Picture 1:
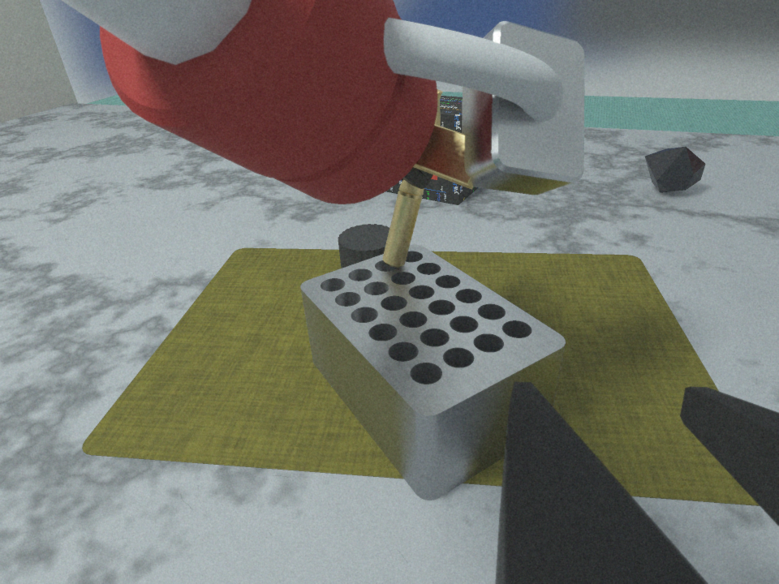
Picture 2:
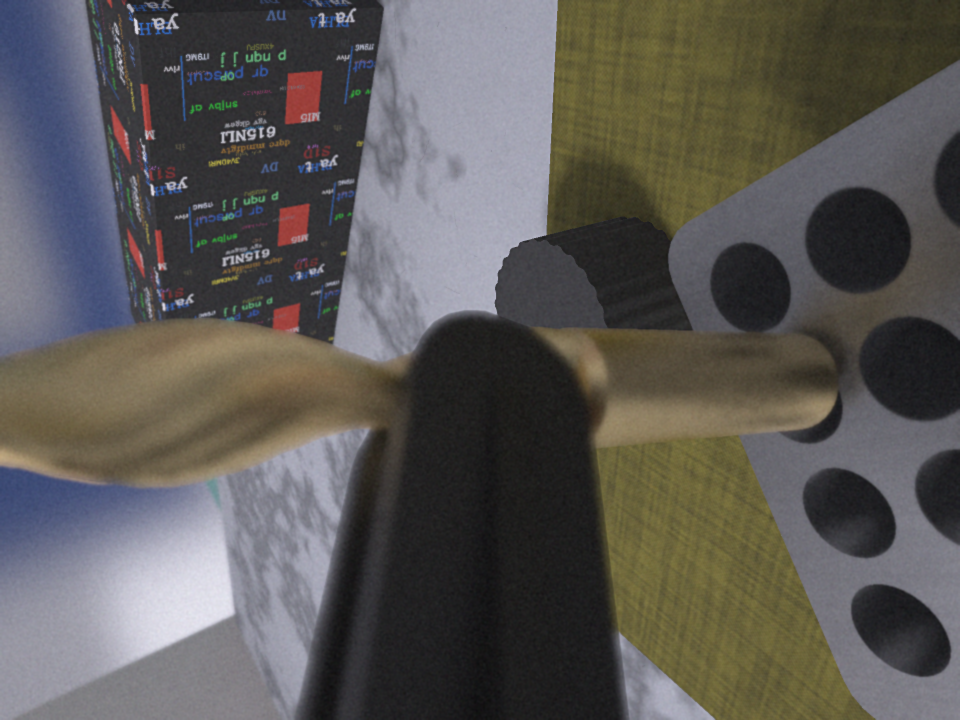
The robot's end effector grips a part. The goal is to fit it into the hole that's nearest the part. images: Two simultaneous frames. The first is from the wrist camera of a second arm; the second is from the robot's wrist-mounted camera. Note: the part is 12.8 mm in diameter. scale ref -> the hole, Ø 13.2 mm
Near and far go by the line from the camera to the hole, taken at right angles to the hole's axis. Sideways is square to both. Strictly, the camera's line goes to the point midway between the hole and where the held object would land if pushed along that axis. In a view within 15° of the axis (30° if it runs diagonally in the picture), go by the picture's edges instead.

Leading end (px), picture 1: (393, 263)
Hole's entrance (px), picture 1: (386, 265)
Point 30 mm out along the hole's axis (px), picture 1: (383, 216)
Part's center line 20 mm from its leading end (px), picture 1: (401, 230)
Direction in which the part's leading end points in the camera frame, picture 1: [-0.22, 0.86, 0.46]
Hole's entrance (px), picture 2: (797, 399)
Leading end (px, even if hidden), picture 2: (798, 381)
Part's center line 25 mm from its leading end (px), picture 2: (668, 385)
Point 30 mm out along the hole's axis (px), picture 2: (650, 477)
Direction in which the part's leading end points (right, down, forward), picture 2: [0.84, 0.00, 0.54]
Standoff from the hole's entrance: 2.1 mm
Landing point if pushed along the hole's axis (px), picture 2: (807, 376)
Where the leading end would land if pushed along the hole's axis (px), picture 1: (393, 266)

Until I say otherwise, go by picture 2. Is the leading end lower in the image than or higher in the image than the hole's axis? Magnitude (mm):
2.0 mm higher

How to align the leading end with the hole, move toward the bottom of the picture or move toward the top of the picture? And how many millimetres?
2.0 mm down

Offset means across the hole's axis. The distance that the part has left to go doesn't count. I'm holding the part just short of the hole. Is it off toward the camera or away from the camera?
It's off toward the camera.

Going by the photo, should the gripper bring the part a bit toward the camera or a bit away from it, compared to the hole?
A bit away from the camera, 3.5 mm.

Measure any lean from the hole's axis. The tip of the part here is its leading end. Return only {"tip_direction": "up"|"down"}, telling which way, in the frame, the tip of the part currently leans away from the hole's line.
{"tip_direction": "down"}

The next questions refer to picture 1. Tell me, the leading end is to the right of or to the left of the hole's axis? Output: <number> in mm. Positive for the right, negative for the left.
+3.8

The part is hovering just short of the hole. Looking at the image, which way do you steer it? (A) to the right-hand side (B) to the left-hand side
B
